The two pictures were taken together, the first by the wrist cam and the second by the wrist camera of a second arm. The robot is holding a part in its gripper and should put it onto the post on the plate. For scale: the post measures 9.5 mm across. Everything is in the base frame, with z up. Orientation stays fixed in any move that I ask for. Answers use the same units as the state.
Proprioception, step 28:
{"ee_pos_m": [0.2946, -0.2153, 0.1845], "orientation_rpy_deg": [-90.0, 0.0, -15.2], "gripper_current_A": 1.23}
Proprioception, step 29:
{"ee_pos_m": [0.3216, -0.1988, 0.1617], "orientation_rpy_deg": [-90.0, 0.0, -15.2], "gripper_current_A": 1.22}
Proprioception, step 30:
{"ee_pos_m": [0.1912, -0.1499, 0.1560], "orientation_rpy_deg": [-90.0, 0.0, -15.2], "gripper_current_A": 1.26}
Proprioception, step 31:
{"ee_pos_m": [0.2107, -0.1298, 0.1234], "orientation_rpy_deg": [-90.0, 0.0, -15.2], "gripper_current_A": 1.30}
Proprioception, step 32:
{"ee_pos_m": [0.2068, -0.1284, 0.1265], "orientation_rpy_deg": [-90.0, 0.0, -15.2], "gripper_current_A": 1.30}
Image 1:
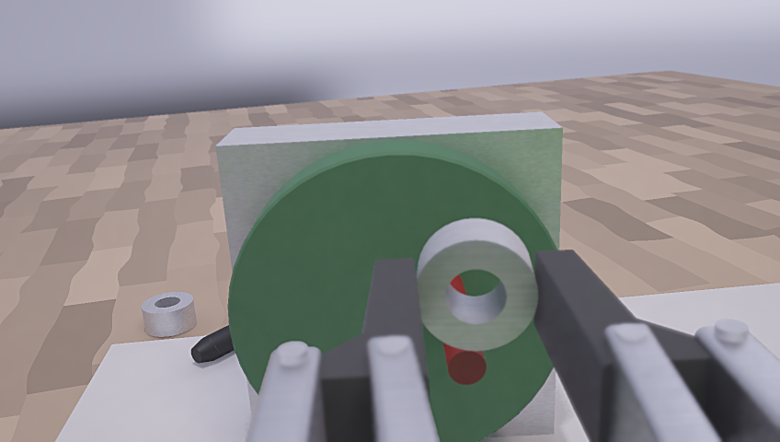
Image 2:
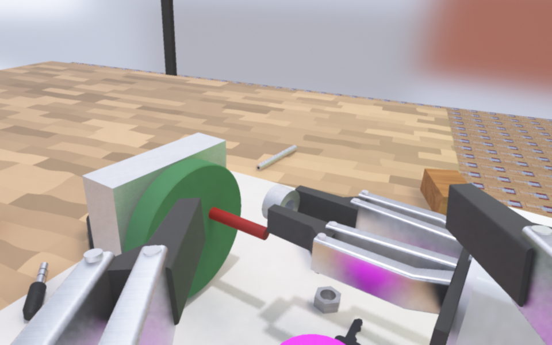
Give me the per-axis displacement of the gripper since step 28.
[-0.0878, 0.0869, -0.0580]
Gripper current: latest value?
1.30 A
